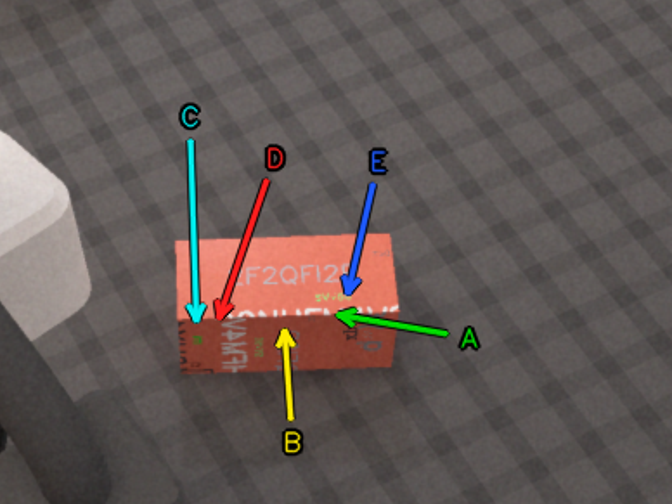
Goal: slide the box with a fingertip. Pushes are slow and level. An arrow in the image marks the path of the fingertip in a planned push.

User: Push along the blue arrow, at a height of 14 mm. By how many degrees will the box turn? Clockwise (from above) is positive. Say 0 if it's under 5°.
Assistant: 27

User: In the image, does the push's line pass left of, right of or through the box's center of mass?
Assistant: Right of it

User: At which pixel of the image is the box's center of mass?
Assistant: [284, 304]

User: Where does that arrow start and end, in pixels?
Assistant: From [372, 185] to [348, 292]
